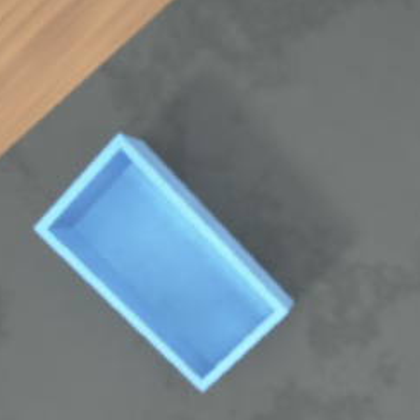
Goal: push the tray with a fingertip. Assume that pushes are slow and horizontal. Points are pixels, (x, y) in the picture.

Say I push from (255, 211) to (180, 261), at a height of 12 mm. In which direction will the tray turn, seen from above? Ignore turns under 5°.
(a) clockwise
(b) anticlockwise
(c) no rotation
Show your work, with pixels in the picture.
In the picture, it goes mostly left.
The center of mass is at (175, 267).
The push's line passes through the center of mass.
Pushing left, through the center of mass, slides it with almost no turn.
Answer: c
